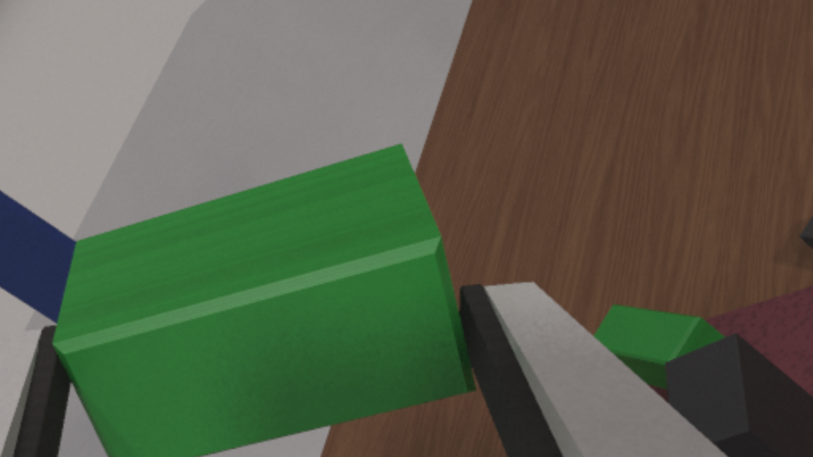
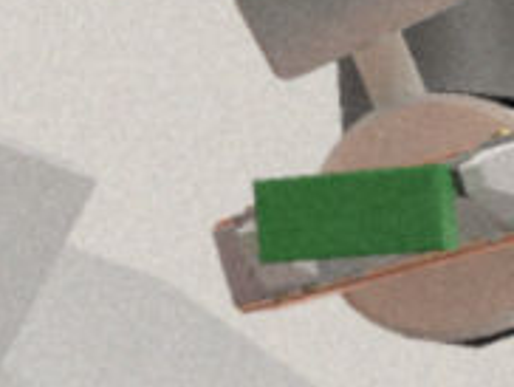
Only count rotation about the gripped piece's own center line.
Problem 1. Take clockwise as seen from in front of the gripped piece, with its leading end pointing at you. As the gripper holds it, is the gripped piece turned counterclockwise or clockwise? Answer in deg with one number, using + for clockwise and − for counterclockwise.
+12
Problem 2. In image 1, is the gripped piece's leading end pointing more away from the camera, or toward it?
away
